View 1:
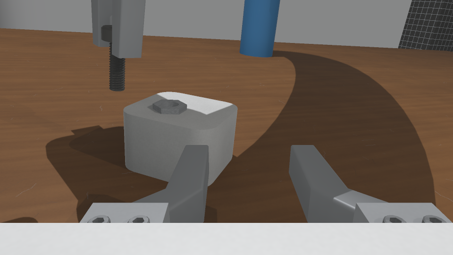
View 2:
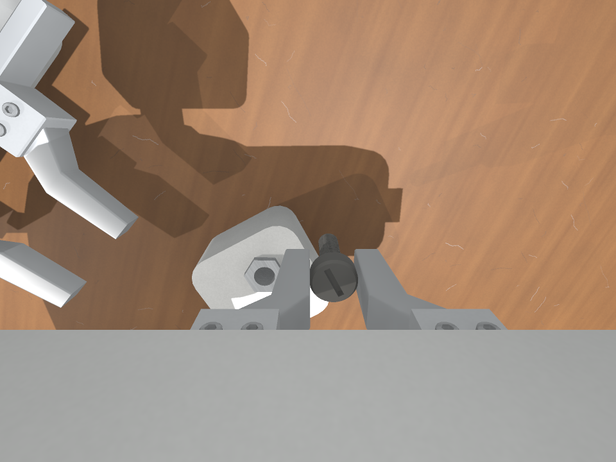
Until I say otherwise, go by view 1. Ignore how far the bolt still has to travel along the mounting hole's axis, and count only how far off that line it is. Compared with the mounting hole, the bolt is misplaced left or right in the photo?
Left
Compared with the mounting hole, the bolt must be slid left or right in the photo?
Right
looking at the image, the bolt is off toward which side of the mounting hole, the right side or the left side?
the left side
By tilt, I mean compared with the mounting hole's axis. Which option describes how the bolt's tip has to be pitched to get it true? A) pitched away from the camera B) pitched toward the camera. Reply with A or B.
B
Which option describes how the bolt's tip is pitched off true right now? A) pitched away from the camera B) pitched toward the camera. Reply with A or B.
A
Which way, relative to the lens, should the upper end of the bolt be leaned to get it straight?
Away from the lens
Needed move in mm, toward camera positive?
15.6 mm
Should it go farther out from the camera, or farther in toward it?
Farther in toward the camera, 15.6 mm.
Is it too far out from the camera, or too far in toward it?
Too far out from the camera, 15.6 mm.
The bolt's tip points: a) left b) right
a
